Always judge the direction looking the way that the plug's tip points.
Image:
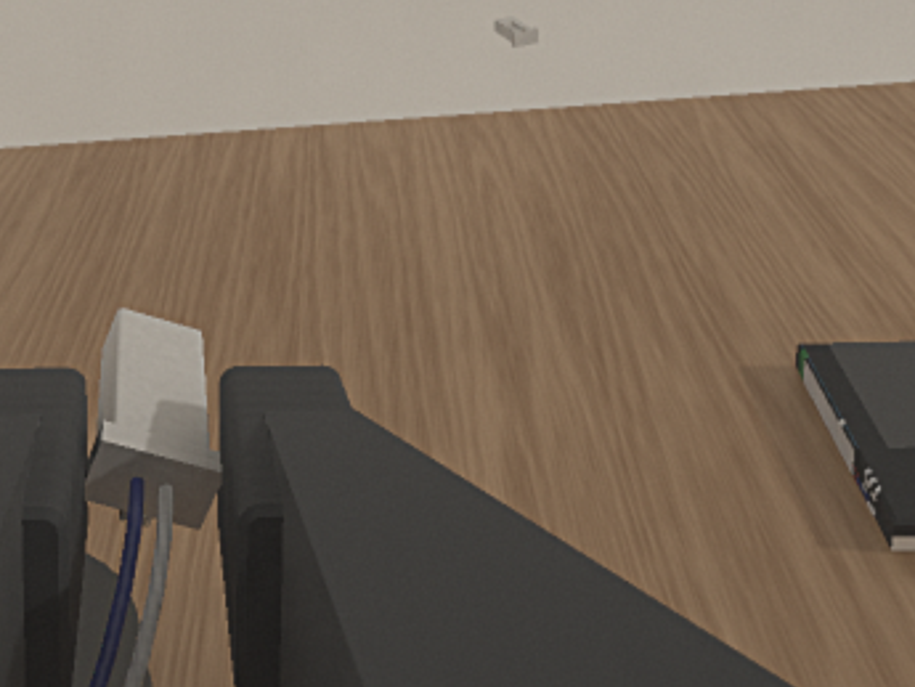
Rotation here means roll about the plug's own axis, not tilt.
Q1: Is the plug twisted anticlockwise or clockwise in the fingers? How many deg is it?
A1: 19° clockwise

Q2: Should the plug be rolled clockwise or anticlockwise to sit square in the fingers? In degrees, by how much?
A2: 19° anticlockwise
